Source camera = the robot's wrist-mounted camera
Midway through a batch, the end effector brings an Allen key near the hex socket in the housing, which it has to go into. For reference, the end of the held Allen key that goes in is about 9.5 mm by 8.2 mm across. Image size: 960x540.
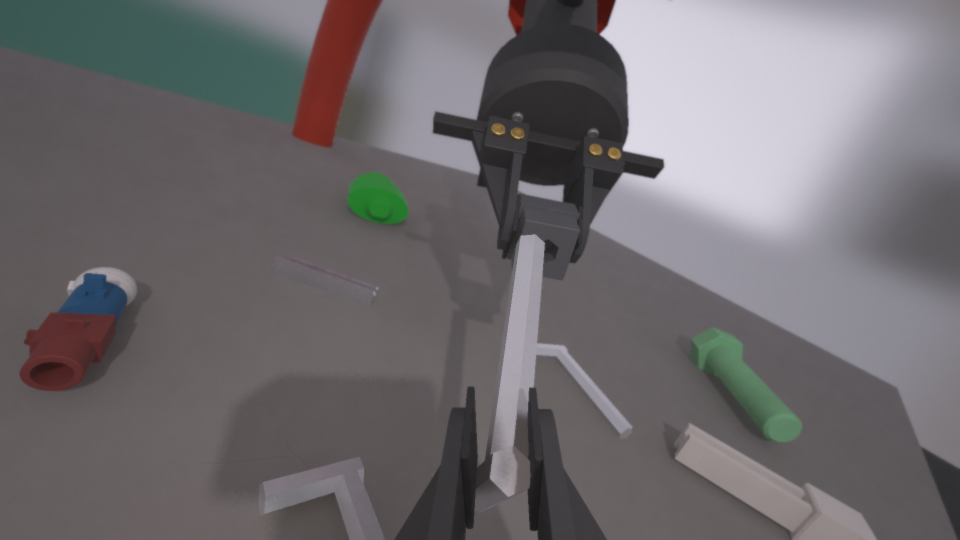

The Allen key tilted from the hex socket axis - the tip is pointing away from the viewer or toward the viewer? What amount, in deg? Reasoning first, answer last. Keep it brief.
If it were straight, the Allen key would be seen about 26° from end-on
It's seen about 45° from end-on
Its rear end leans 45 - 26 = 19° away from the viewer, so its tip points toward the viewer
Final answer: 19° toward
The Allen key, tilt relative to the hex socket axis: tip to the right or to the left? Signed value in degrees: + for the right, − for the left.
11
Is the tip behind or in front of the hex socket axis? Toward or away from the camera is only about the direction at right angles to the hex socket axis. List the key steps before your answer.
Tip at (530, 242), hex socket at (545, 251)
Gap along the axis ≈ 11.9 mm
Pushed straight in, it lands at (528, 228)
Its miss has a component of 25.9 px toward the viewer
Scale that way ≈ 2.52 px/mm
Offset = 25.9 / 2.52 = 10.3 mm
Final answer: in front
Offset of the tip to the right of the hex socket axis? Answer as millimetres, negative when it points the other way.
-4.3
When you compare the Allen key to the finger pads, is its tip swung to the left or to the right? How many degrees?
7° right
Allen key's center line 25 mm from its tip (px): (523, 304)
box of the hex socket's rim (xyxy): [531, 239, 558, 263]
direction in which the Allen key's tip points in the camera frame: [0.16, -0.74, 0.65]
